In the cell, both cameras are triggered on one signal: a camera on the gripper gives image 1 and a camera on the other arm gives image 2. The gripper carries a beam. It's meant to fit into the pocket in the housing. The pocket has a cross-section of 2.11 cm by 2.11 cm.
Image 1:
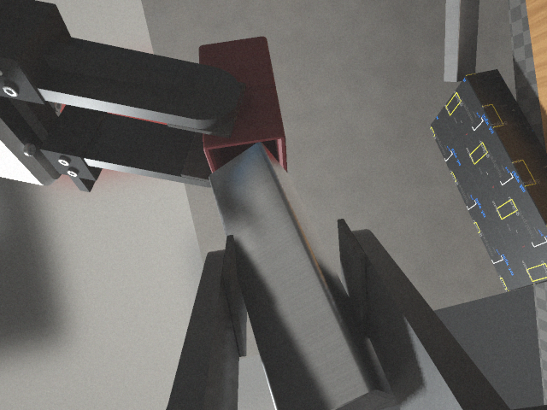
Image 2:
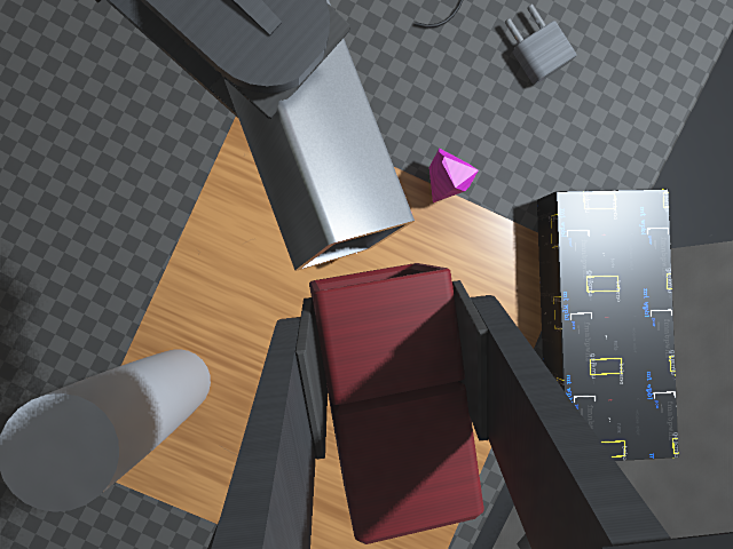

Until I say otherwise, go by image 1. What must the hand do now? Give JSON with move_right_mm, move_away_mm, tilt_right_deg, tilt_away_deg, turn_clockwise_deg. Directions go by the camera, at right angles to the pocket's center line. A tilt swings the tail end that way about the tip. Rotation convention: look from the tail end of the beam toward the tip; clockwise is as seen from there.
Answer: {"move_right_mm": 0.1, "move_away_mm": 3.1, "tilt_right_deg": -10, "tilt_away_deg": 11, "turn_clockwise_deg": 23}
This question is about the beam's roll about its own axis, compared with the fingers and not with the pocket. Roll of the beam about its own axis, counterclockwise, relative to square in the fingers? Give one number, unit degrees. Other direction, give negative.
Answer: +24
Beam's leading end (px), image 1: (250, 176)
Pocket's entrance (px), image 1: (249, 165)
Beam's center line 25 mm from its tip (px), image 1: (273, 236)
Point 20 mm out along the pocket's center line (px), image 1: (255, 217)
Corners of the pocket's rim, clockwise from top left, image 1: (211, 151), (278, 141), (281, 178), (223, 187)
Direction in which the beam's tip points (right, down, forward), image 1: [-0.29, -0.73, 0.62]
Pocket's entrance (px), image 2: (372, 275)
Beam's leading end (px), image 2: (352, 246)
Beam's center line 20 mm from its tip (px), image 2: (318, 156)
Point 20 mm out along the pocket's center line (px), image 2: (357, 177)
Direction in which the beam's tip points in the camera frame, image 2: [0.35, 0.93, -0.06]
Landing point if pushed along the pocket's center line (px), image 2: (357, 277)
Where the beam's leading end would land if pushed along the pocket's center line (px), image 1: (248, 160)
